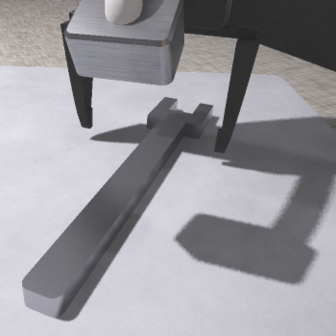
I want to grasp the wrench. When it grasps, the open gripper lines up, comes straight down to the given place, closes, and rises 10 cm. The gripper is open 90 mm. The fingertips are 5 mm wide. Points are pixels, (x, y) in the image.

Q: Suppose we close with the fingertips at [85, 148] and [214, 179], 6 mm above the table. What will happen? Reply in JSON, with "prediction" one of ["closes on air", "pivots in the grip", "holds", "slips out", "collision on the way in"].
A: {"prediction": "holds"}
